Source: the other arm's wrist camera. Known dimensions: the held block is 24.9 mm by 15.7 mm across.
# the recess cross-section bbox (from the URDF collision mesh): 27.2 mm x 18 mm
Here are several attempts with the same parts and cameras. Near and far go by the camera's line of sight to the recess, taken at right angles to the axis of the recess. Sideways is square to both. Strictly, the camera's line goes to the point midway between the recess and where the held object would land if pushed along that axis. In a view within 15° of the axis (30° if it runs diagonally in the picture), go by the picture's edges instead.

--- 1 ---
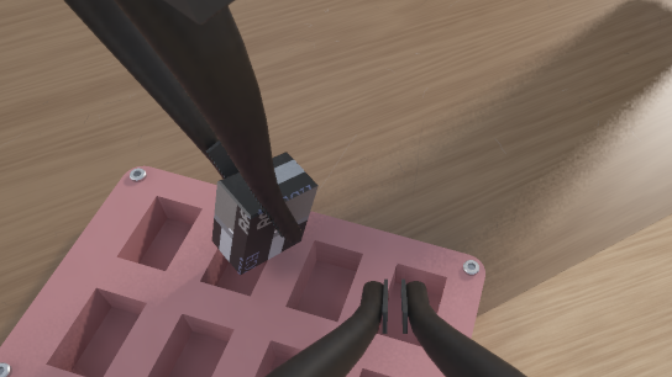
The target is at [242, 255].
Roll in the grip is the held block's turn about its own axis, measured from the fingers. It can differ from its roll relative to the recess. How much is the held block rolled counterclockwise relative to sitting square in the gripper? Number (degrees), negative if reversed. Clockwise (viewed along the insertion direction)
0.6
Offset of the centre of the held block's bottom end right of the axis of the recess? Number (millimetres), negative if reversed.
6
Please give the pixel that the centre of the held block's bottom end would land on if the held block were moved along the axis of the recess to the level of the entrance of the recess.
[259, 251]
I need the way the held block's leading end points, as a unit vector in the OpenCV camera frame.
[-0.30, 0.56, 0.77]

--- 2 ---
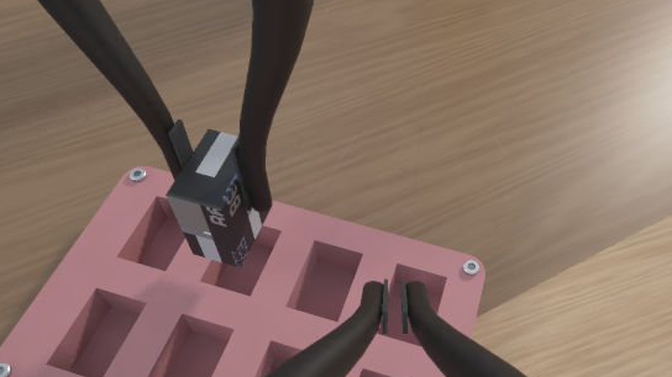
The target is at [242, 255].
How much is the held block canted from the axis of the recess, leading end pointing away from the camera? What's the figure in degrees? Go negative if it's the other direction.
0.0
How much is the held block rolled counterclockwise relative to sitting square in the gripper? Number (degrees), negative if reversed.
0.0
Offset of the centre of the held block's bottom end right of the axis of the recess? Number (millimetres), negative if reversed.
0
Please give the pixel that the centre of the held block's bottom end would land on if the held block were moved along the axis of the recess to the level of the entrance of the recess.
[242, 256]
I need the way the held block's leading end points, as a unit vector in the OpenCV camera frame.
[-0.06, 0.53, 0.84]

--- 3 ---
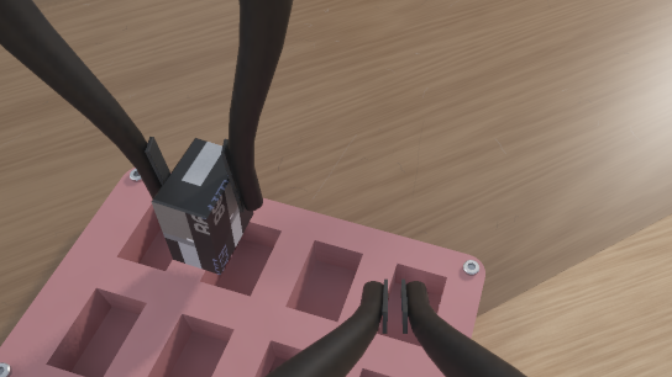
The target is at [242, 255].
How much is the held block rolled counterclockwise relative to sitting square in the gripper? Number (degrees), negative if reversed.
-15.9
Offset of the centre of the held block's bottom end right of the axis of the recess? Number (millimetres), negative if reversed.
-6
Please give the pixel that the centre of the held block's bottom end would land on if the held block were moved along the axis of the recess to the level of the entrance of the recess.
[222, 257]
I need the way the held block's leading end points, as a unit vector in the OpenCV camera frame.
[-0.13, 0.54, 0.83]

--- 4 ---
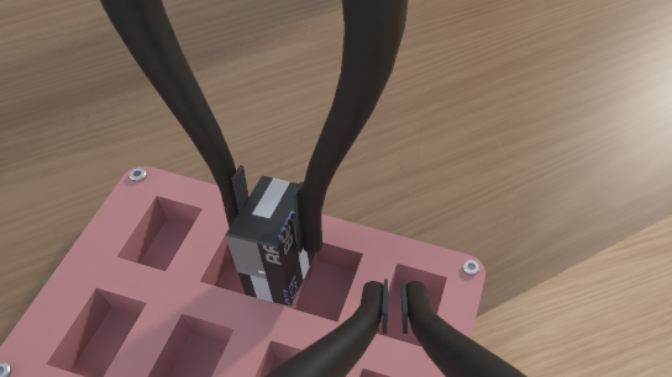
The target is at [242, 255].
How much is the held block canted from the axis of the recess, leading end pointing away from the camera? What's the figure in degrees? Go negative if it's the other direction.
-6.8
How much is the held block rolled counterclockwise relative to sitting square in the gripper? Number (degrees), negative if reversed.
-0.2
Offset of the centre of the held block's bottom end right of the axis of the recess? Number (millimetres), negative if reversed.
12
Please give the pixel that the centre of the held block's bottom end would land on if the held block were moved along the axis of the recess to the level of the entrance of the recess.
[284, 275]
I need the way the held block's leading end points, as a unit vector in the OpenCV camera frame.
[-0.02, 0.62, 0.78]
